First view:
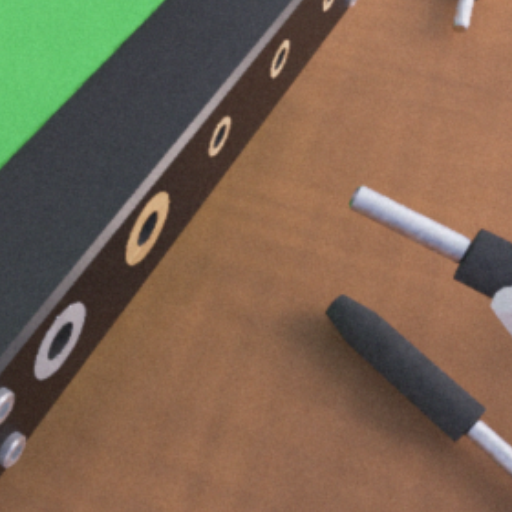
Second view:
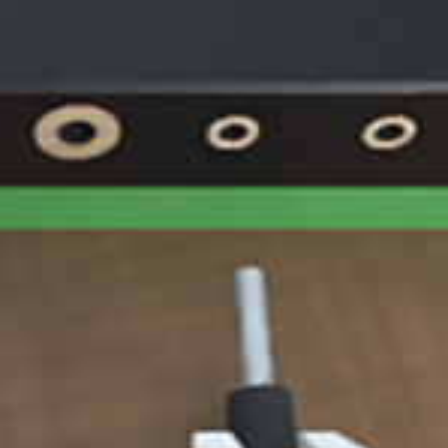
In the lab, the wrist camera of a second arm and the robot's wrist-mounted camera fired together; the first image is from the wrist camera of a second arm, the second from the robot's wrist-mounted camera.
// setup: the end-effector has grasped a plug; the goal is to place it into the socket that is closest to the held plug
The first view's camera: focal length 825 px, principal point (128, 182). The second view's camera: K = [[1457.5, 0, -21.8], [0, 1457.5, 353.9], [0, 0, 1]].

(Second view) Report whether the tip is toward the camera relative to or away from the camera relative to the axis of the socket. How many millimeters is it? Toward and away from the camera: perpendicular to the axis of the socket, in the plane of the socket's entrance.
Away, 0.1 mm
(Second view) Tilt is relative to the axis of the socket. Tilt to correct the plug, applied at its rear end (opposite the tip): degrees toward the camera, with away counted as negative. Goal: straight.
5°
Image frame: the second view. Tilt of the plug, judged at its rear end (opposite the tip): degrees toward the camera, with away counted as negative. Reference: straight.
-5°
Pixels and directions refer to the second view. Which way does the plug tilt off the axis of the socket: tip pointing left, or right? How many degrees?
Right, 1 degree
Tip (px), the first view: (352, 195)
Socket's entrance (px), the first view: (219, 136)
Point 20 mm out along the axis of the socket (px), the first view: (335, 187)
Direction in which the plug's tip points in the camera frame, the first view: [-0.84, -0.46, 0.29]
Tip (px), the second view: (247, 271)
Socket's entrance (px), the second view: (233, 132)
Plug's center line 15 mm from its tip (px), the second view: (256, 375)
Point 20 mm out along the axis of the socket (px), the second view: (246, 252)
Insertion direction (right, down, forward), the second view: [0.00, -0.87, 0.49]
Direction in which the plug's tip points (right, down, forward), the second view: [0.00, -0.91, 0.41]
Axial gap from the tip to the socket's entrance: 22.8 mm
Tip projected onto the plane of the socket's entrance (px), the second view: (233, 133)
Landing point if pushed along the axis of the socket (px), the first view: (219, 136)
